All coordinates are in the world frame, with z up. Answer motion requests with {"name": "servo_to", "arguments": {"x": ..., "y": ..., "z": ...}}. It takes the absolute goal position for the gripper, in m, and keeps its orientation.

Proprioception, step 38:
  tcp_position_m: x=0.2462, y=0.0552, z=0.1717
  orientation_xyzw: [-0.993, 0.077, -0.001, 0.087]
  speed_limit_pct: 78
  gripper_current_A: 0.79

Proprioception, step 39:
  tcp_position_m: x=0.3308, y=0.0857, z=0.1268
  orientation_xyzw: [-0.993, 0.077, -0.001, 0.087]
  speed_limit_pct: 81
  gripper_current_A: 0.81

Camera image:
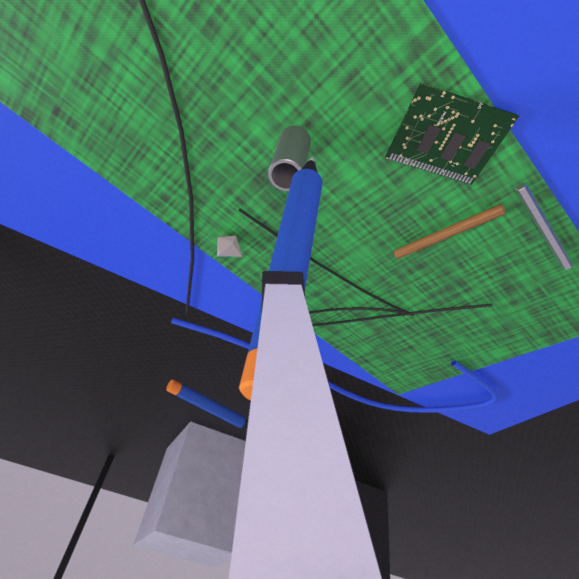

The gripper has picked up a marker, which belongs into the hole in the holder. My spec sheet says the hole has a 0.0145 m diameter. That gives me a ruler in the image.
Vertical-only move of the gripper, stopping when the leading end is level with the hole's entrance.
{"name": "servo_to", "arguments": {"x": 0.3308, "y": 0.0857, "z": 0.1266}}
